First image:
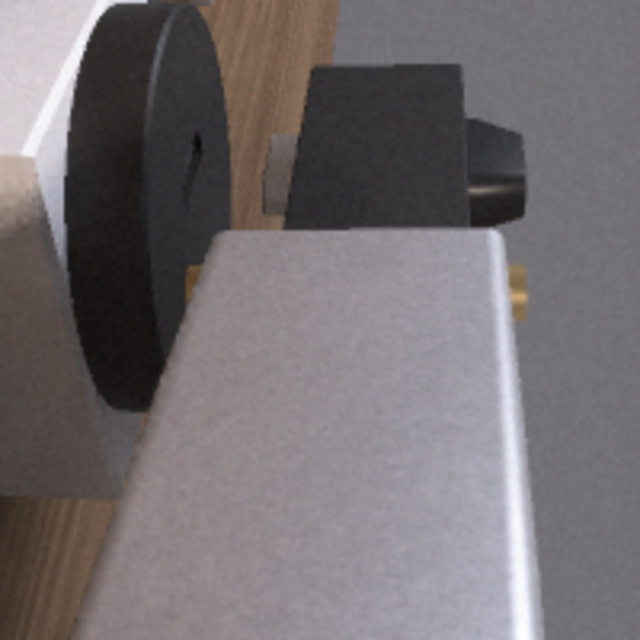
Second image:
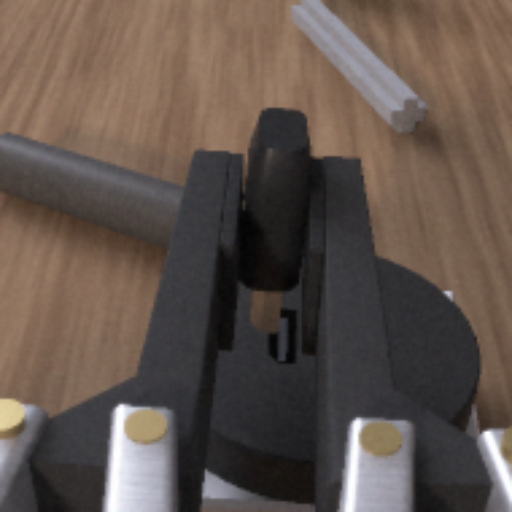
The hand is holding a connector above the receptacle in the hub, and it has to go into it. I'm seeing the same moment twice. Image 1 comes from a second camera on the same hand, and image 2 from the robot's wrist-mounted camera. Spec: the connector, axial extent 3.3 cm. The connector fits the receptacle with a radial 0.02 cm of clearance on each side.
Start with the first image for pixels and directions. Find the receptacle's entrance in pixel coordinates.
(192, 166)

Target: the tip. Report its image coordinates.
(267, 169)

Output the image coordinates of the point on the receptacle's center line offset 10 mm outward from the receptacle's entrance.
(264, 165)

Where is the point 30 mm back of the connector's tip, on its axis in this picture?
(500, 174)

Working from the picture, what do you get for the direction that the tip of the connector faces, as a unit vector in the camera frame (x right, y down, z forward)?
[-1.00, -0.02, 0.05]

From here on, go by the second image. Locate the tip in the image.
(265, 305)

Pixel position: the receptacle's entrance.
(282, 335)

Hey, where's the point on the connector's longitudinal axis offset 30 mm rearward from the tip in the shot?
(281, 145)

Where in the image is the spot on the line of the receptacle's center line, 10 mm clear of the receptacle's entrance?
(285, 290)

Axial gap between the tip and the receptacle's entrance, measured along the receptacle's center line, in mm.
11.5 mm

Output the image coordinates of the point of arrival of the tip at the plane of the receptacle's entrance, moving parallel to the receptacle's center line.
(262, 357)

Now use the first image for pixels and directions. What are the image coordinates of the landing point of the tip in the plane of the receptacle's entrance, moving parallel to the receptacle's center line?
(181, 171)

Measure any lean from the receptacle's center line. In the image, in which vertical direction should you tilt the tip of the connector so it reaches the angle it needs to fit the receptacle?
Down

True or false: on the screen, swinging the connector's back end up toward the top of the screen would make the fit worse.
False

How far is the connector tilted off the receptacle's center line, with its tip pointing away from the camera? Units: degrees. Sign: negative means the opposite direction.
-1

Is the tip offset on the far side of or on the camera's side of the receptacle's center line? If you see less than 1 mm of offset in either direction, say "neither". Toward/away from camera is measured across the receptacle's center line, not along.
camera's side

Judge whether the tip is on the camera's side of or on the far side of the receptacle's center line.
camera's side

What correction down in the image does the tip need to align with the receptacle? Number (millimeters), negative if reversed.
-0.6
